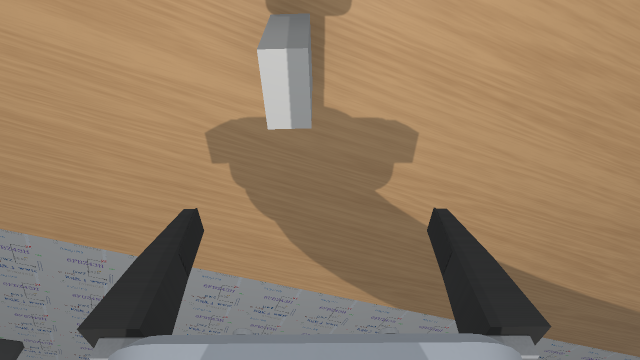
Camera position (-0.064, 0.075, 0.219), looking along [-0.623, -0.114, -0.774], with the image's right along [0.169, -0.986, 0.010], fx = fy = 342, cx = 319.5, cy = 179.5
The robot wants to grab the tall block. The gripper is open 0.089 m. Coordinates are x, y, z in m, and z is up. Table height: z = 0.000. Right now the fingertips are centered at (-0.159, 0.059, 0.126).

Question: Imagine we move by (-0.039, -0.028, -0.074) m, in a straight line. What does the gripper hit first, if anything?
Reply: Nothing

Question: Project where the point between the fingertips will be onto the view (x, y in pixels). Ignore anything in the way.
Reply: (349, 181)

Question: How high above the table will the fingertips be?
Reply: 0.051 m

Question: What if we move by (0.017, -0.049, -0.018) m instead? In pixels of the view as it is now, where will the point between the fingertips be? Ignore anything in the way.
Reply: (439, 172)

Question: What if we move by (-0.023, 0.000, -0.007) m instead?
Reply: (307, 242)
